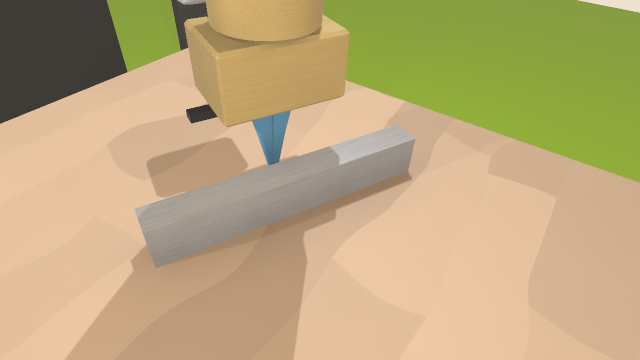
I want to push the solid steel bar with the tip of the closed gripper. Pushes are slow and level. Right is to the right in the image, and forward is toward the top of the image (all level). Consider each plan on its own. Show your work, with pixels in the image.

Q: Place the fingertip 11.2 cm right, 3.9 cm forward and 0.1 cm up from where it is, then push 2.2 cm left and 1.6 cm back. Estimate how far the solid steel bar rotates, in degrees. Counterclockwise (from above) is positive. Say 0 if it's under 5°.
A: Center of mass: (292, 187)
Path: (412, 138) to (388, 149)
Looking along the push, its line passes 0.1 cm right of the center of mass.
That leaves almost no lever to turn it.
Answer: 0

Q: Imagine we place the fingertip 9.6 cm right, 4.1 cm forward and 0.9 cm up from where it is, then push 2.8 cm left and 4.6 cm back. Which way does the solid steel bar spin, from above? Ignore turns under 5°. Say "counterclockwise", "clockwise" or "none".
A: Center of mass: (292, 187)
Path: (394, 127) to (365, 161)
Looking along the push, its line passes 3.0 cm left of the center of mass.
Pushing on the left turns it clockwise.
Answer: clockwise

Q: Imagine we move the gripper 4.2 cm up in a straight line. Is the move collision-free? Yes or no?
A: Path of the gripper's tip: (273, 164) to (270, 116)
Height above the table: 0.9 cm to 5.0 cm
Nothing is in the way.
Answer: Yes
